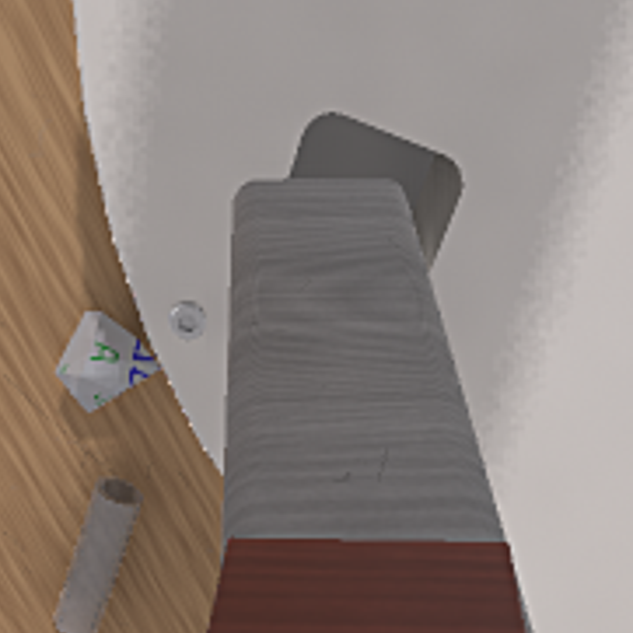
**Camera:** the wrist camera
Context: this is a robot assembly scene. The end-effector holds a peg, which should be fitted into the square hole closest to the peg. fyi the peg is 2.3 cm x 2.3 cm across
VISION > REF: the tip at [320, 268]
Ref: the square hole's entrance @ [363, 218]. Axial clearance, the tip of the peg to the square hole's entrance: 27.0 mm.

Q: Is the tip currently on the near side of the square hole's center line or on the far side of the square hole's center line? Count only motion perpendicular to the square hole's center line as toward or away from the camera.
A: near side
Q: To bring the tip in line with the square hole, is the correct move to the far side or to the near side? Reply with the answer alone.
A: far side
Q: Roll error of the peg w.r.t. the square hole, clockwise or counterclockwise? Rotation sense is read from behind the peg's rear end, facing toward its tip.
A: counterclockwise
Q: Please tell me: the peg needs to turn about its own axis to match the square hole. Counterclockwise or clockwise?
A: clockwise
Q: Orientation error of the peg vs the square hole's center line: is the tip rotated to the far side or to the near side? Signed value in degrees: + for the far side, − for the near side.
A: 0
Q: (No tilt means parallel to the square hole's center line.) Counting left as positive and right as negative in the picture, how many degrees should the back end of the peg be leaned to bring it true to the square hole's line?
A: 4°
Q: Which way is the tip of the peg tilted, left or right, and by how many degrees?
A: Left, 4 degrees
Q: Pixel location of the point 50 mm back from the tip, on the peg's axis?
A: [340, 440]
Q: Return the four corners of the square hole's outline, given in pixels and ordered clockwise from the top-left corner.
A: [312, 102], [472, 166], [409, 322], [260, 267]
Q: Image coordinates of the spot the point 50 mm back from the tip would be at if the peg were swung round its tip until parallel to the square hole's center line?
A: [307, 439]
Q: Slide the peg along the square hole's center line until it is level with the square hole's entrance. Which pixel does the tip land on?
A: [325, 204]
